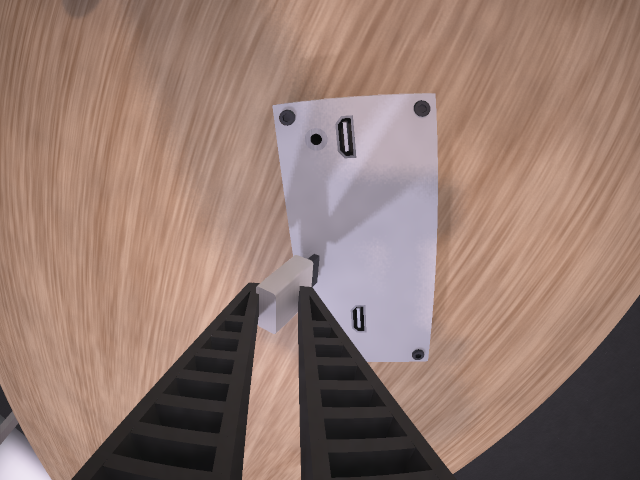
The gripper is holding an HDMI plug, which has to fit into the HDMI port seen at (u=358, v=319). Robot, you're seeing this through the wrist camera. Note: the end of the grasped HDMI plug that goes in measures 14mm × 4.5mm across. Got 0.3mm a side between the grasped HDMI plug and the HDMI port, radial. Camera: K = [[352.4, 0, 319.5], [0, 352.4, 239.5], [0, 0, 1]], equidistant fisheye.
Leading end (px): [314, 267]
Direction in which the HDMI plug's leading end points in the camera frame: [0.49, -0.40, 0.77]
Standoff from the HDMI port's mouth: 2 mm
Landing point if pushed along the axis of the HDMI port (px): [315, 265]
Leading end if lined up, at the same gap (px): [358, 322]
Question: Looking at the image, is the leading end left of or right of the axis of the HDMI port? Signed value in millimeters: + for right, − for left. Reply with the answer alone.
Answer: -24
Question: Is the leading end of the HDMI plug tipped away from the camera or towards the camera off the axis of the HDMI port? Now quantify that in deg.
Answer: 6° towards
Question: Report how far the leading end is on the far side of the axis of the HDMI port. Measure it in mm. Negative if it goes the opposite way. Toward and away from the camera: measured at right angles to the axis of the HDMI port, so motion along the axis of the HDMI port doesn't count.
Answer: -24
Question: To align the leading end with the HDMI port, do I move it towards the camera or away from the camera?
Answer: Away
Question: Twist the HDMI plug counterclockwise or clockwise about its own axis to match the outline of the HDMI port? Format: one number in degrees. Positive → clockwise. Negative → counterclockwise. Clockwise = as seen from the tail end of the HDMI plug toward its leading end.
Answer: -12
